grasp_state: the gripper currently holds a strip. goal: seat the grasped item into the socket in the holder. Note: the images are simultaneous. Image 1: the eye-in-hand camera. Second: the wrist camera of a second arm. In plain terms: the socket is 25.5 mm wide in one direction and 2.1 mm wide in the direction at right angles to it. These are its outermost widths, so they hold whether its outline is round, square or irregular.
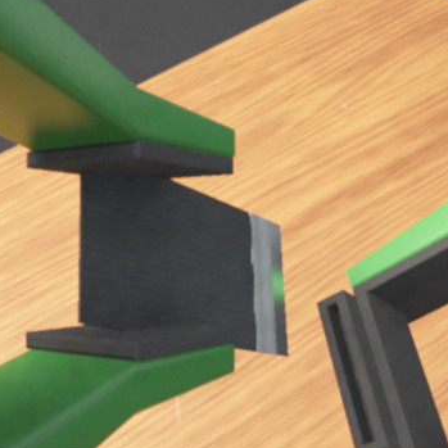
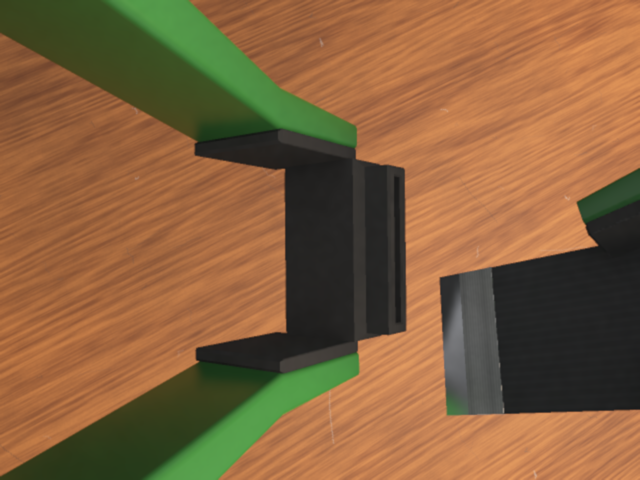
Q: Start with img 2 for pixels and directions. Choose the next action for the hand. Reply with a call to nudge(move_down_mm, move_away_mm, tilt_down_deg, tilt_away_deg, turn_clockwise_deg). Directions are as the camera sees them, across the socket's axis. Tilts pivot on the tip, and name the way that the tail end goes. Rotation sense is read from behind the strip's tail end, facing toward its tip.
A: nudge(-16.0, -7.3, 11, 2, -17)
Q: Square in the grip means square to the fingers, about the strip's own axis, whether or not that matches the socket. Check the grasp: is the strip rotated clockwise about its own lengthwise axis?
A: No
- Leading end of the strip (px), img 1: (282, 289)
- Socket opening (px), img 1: (348, 368)
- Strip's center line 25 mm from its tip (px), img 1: (199, 264)
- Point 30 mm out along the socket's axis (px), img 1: (239, 315)
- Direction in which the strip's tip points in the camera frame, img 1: [0.62, 0.20, 0.76]
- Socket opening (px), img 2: (398, 249)
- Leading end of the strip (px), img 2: (444, 343)
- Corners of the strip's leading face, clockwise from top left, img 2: (439, 278), (441, 279), (449, 414), (446, 414)
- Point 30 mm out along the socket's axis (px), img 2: (582, 247)
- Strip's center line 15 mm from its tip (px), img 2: (527, 333)
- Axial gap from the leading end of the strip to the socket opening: 5.5 mm
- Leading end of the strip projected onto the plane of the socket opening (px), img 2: (416, 341)
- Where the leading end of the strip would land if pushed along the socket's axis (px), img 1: (299, 299)
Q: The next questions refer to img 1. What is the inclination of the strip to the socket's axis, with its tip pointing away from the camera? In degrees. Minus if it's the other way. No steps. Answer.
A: 9
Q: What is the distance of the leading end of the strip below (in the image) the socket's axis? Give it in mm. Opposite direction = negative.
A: -6.8
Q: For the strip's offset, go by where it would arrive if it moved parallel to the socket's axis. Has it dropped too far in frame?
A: No
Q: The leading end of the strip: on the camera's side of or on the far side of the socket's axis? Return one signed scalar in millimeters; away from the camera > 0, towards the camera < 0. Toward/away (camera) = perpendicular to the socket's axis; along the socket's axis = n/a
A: 16.2
